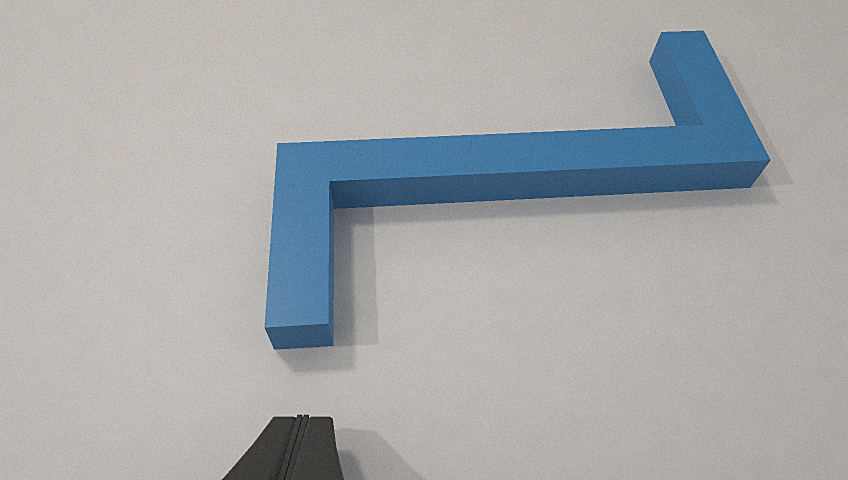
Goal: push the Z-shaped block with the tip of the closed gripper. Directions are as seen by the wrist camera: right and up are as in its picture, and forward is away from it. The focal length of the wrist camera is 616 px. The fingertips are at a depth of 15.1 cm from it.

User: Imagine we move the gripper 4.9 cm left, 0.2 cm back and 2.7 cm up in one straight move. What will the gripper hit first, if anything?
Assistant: Nothing
